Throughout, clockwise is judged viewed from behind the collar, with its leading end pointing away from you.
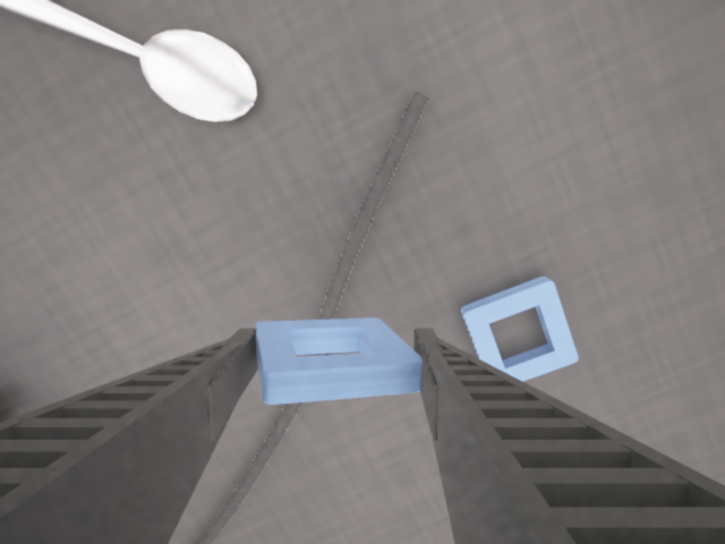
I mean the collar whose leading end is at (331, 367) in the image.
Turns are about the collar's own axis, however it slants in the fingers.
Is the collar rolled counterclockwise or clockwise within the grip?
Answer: Counterclockwise
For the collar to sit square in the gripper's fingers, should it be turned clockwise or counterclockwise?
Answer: Clockwise
